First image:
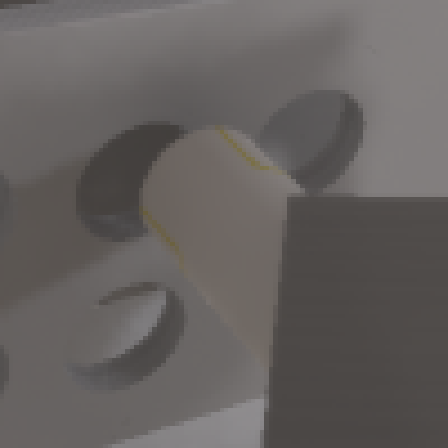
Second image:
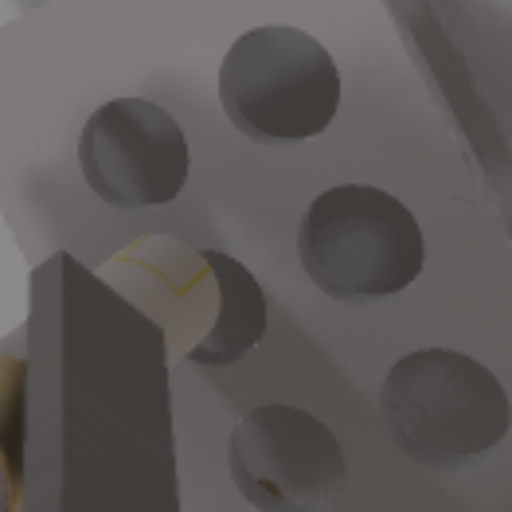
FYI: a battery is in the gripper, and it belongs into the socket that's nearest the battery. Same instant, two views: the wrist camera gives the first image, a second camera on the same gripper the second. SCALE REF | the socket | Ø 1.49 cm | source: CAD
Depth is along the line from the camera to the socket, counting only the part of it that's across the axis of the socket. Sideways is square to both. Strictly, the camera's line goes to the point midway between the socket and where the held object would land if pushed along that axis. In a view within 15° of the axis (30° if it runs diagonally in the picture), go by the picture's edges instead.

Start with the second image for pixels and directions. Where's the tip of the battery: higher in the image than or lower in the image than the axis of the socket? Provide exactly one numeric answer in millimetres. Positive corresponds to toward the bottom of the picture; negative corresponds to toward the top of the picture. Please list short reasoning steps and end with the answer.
Leading end at (167, 289), socket at (208, 307)
Gap along the axis ≈ 5.0 mm
Pushed straight in, it lands at (180, 277)
Its miss has a component of 25.4 px toward the top of the picture
Scale that way ≈ 7.68 px/mm
Offset = 25.4 / 7.68 = 3.3 mm
Final answer: -3.3
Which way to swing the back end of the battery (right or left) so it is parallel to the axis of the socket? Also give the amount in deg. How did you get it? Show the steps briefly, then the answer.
Leading end at (167, 289)
30 mm back along its center line: (50, 388)
If it were straight, that would be at (72, 373)
The difference has a component of 23.0 px left
At about 8.98 px/mm, that's 23.0 / 8.98 = 2.6 mm
Its back end leans asin(2.6 / 30) = 5° that way, so its leading end points right
Final answer: right, 5 degrees
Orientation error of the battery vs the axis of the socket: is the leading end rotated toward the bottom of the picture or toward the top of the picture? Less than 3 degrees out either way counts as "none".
up
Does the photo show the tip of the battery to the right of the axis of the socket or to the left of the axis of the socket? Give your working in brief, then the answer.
Leading end at (167, 289), socket at (208, 307)
Gap along the axis ≈ 5.0 mm
Pushed straight in, it lands at (180, 277)
Its miss has a component of 28.4 px left
Scale that way ≈ 7.7 px/mm
Offset = 28.4 / 7.7 = 3.7 mm
Final answer: left
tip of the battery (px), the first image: (201, 186)
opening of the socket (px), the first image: (140, 182)
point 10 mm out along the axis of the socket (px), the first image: (180, 235)
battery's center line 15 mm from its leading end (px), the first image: (266, 256)
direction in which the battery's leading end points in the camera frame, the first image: [-0.51, -0.31, 0.80]
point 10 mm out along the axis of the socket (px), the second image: (182, 332)
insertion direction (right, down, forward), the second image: [0.43, -0.11, 0.90]
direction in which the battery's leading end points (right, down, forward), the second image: [0.51, -0.17, 0.85]
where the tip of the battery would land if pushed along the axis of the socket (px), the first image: (180, 161)
